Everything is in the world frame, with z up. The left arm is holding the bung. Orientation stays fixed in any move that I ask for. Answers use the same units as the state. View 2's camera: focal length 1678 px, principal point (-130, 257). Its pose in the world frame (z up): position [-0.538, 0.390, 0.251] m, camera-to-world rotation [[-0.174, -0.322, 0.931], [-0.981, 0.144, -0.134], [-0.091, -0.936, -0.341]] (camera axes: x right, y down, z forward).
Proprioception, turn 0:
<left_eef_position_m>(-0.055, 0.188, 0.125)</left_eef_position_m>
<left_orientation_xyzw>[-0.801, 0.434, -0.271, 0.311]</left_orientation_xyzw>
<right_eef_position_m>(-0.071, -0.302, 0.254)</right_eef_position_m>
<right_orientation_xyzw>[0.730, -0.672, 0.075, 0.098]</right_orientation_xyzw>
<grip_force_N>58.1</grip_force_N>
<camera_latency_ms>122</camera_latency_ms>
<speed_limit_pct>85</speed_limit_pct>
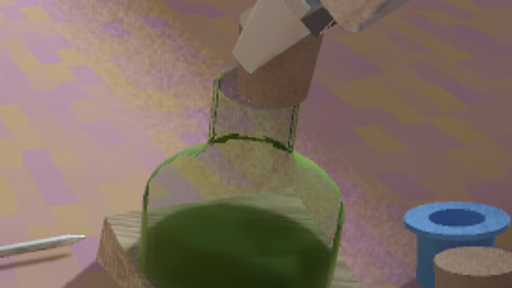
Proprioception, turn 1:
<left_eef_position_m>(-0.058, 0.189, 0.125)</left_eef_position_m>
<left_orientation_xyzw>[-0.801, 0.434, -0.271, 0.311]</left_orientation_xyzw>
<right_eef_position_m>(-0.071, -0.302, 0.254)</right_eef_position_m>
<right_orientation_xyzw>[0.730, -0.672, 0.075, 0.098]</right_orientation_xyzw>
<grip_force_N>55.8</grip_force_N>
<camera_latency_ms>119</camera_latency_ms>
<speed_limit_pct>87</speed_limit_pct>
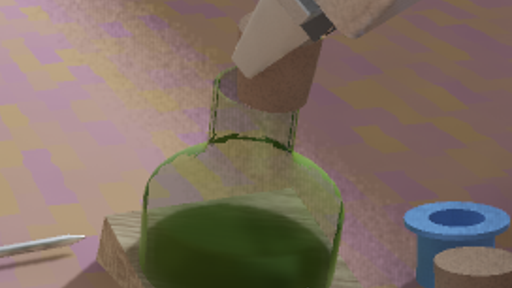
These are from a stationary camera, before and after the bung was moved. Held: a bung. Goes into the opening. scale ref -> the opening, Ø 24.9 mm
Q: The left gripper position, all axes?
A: (-0.058, 0.189, 0.125)
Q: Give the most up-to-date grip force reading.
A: 55.8 N
